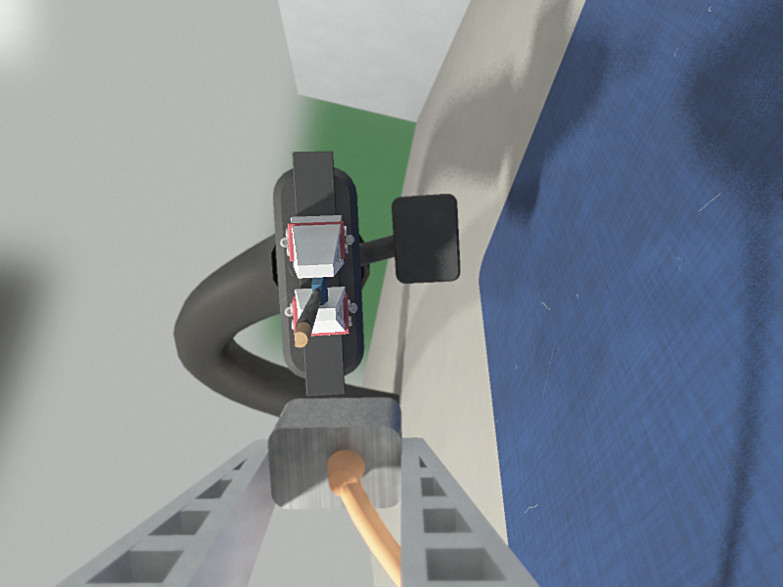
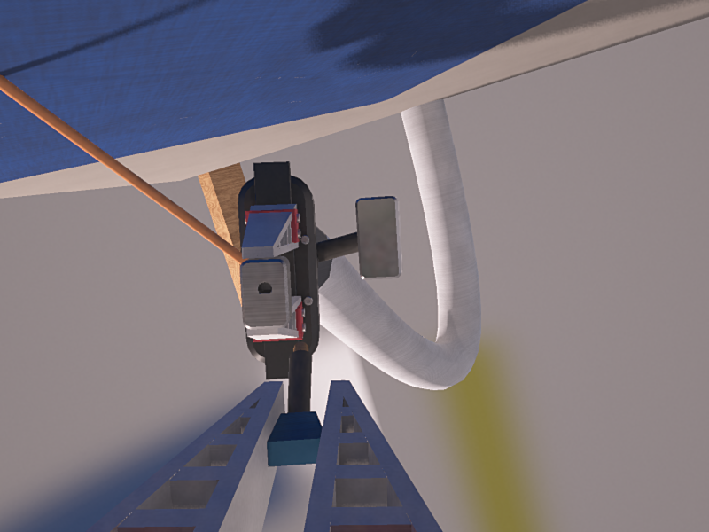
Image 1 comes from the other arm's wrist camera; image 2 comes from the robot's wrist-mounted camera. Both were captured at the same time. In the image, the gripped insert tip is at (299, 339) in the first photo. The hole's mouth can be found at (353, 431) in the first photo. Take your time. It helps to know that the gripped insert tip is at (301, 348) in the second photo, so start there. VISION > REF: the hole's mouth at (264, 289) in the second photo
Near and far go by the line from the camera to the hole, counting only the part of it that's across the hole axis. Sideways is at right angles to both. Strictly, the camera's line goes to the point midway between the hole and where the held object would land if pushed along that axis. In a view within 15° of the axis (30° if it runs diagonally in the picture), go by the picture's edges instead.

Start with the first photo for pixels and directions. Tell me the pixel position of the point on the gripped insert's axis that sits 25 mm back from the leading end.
(309, 315)
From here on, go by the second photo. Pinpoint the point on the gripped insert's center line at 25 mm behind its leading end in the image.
(300, 375)
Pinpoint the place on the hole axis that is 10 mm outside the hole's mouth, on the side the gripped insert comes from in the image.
(261, 292)
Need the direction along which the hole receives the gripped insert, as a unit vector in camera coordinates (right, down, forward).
[-0.06, -0.09, 0.99]
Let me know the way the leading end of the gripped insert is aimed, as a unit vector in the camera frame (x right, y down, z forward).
[-0.10, -0.15, 0.98]
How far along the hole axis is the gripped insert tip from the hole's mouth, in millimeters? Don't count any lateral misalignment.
27.3 mm
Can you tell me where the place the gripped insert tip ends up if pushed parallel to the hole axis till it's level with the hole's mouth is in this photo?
(304, 330)
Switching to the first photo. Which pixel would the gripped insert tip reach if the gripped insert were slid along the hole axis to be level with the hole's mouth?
(277, 374)
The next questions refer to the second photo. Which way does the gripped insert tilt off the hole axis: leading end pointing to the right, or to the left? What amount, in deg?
left, 2.1°
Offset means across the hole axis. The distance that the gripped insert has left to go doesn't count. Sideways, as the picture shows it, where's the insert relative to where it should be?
Too far right
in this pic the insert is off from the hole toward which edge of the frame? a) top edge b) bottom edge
b
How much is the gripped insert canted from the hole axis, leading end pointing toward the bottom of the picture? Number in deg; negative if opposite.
-3.2
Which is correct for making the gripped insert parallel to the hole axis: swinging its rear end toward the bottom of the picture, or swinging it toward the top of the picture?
up
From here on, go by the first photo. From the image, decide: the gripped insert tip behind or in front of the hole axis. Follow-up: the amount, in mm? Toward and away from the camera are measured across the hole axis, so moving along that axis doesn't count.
in front, 6.5 mm
